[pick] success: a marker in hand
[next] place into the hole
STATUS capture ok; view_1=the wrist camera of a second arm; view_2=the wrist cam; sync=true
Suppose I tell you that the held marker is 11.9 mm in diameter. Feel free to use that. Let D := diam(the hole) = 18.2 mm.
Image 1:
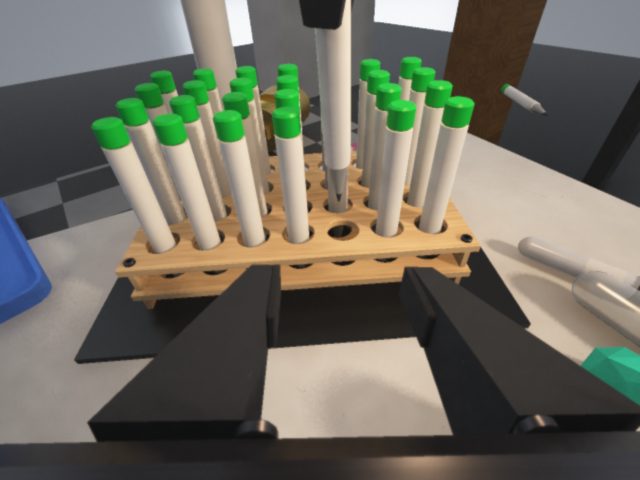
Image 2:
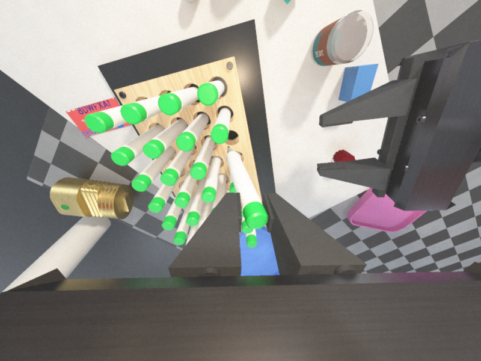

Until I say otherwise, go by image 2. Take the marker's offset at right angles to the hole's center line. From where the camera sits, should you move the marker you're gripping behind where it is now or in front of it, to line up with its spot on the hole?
In front
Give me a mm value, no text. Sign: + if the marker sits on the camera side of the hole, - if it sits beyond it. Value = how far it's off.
-2.6
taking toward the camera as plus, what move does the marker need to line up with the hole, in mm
+2.6 mm
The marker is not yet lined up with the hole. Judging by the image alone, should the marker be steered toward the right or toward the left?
Toward the right
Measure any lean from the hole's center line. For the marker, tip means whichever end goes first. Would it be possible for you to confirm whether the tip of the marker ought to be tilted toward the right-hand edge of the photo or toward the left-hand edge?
It ought to be tilted toward the right-hand edge.
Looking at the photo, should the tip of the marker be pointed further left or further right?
It should be pointed further right.
